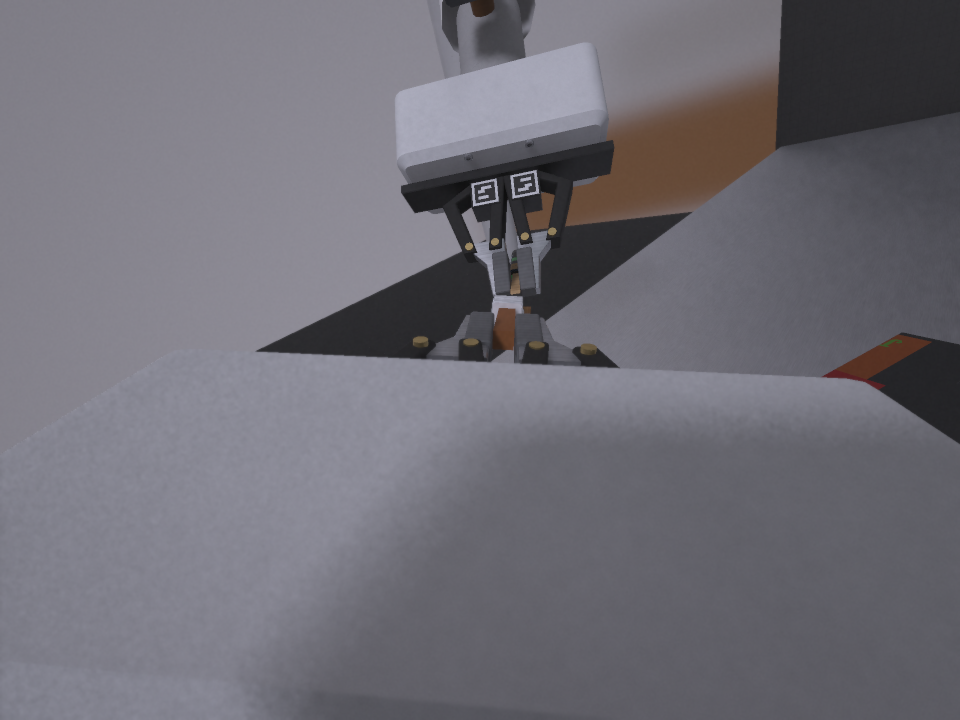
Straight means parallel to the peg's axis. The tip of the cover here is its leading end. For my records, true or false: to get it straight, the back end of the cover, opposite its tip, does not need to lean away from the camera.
False

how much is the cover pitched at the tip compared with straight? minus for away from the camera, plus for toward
-11°

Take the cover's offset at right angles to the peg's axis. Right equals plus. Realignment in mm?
2.8 mm

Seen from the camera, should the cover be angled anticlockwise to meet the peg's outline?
Yes
